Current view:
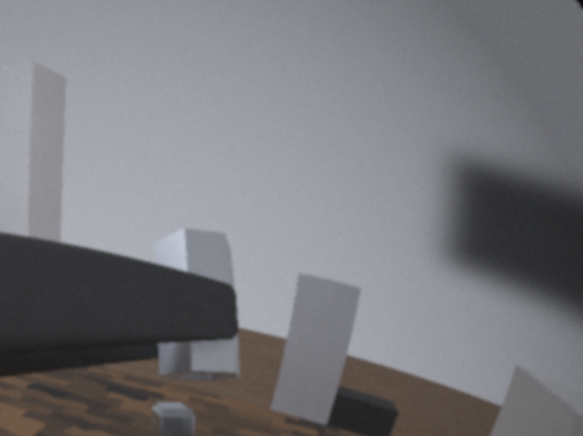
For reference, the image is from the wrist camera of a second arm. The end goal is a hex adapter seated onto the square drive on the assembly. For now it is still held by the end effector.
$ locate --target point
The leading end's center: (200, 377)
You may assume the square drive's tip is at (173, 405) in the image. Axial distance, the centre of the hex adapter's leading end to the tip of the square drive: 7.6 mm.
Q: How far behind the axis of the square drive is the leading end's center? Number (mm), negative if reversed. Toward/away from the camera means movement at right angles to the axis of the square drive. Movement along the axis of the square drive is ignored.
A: 2.5
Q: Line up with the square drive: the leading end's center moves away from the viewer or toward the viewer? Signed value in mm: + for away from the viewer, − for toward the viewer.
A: -2.5
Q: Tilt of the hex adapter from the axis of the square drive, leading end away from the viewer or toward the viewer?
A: Toward
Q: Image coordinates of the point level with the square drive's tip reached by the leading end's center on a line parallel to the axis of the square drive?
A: (198, 405)
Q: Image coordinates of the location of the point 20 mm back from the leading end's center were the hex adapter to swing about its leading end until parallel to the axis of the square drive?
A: (204, 300)
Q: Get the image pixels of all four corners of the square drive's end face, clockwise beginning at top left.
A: (155, 401), (182, 401), (192, 409), (163, 409)
